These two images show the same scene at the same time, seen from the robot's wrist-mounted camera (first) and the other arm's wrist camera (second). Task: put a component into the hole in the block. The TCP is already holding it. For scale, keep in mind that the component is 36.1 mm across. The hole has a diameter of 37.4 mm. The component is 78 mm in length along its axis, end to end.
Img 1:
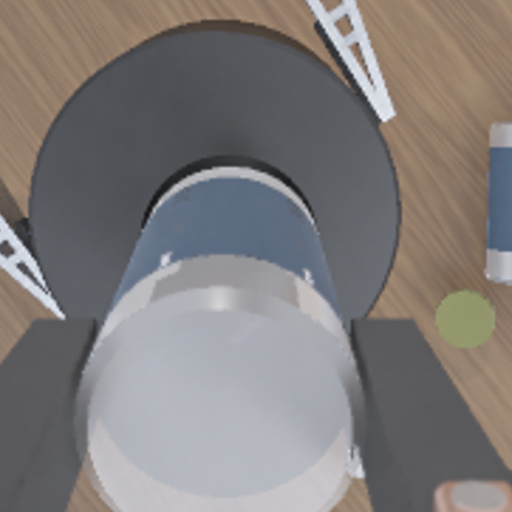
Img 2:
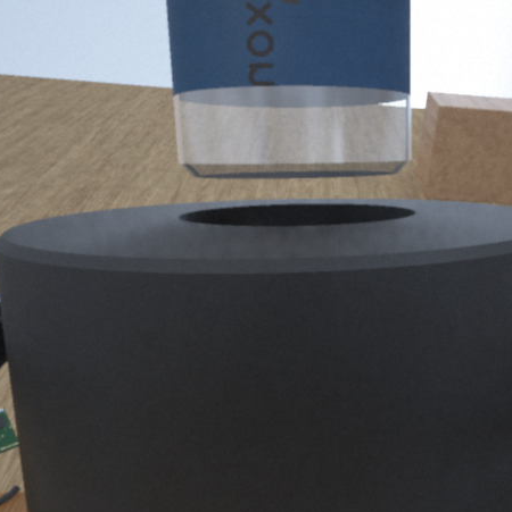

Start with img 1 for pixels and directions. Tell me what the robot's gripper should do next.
It's lined up and straight, so guide it straight in.
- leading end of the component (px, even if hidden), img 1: (230, 251)
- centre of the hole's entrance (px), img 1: (229, 242)
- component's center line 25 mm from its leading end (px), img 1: (228, 292)
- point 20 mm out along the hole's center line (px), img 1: (227, 272)
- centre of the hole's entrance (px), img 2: (300, 212)
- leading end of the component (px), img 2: (297, 174)
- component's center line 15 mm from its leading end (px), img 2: (294, 76)
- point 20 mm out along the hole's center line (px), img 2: (295, 83)
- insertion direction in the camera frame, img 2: [0.01, 0.98, 0.19]
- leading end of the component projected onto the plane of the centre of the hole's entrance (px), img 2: (299, 212)
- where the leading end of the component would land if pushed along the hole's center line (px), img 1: (231, 243)
